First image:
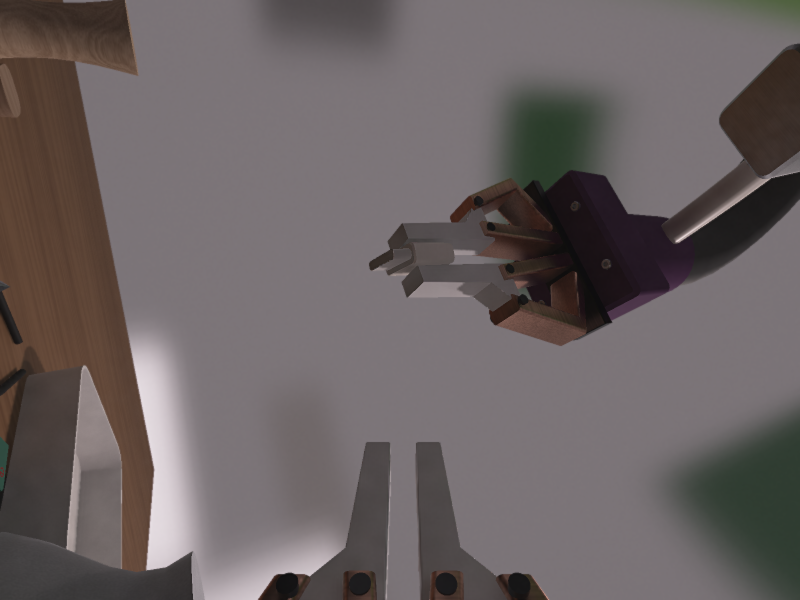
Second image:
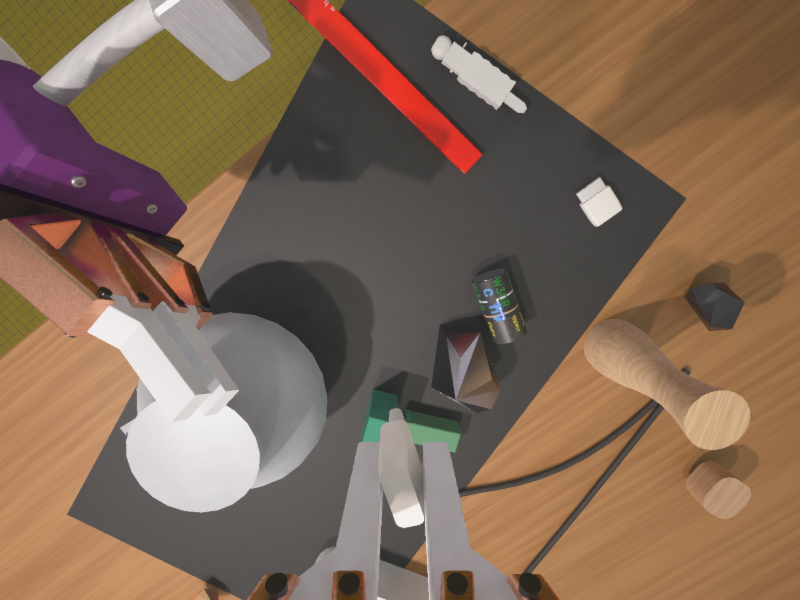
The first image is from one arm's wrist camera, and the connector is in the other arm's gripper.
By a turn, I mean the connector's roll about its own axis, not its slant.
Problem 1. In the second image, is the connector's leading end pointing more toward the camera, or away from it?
away
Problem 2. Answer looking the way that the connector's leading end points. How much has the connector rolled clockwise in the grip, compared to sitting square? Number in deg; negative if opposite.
-15.4
